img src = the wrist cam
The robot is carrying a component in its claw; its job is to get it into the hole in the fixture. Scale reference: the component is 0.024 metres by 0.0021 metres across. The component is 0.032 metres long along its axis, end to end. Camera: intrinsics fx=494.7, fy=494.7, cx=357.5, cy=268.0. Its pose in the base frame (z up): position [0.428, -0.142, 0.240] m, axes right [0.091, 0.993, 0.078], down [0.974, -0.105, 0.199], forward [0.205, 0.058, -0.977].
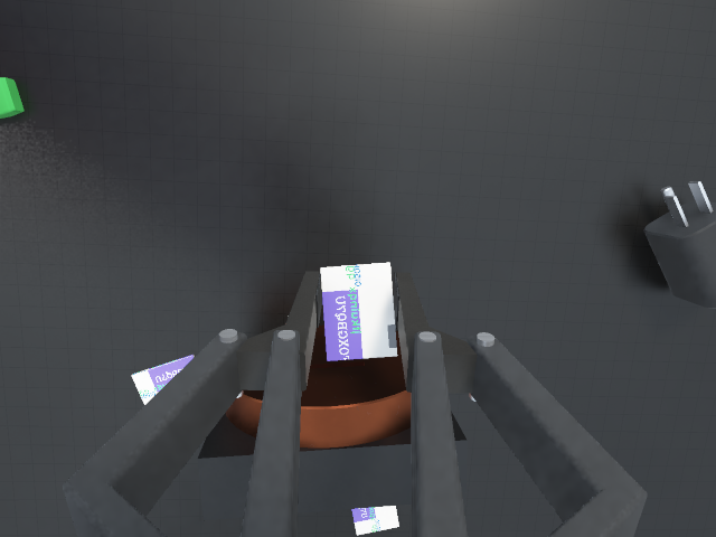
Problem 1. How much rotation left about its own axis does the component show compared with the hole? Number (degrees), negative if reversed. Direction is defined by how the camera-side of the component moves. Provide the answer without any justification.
5

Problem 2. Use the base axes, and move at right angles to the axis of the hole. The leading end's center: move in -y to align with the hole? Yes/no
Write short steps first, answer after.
Move right ≈ -11.3 mm, along [0.06, 1.00, 0.04]
Move away from the camera ≈ 21.6 mm, along [0.00, 0.04, -1.00]
y: -11.3 × 1.0 + 21.6 × 0.04 = -10.4 mm
Answer: yes

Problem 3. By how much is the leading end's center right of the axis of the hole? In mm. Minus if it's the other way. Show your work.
Leading end at (362, 358), hole at (331, 365)
Gap along the axis ≈ 11.1 mm
Pushed straight in, it lands at (363, 388)
Its miss has a component of 30.9 px right
Scale that way ≈ 2.73 px/mm
Offset = 30.9 / 2.73 = 11.3 mm
Answer: 11.3

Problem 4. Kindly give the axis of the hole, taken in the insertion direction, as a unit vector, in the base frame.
[1.00, -0.06, 0.00]

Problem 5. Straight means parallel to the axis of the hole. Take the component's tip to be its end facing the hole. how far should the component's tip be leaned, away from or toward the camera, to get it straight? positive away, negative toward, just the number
+14°

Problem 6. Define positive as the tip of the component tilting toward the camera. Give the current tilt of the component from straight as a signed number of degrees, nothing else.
14

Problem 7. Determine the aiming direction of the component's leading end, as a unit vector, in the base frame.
[0.97, -0.03, 0.24]

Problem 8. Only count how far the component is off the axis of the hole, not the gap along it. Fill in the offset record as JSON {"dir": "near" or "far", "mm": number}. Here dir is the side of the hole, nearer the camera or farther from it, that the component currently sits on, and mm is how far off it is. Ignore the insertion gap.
{"dir": "near", "mm": 21.6}

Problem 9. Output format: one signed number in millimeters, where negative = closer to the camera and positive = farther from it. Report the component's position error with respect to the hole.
-21.6

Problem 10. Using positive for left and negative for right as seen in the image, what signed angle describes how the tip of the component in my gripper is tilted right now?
-2°

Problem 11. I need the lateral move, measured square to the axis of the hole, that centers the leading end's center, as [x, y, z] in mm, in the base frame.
[-0.7, -10.4, -22.0]

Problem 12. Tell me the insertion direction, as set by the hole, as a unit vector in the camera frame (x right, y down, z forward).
[0.03, 0.98, 0.20]

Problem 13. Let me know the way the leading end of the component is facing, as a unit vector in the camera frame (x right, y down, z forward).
[0.07, 1.00, -0.04]

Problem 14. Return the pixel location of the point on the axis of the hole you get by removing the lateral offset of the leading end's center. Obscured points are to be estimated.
(330, 338)

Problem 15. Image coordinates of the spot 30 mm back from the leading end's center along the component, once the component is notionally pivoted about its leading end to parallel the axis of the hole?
(359, 272)

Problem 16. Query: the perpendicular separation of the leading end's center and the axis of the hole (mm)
24.4 mm
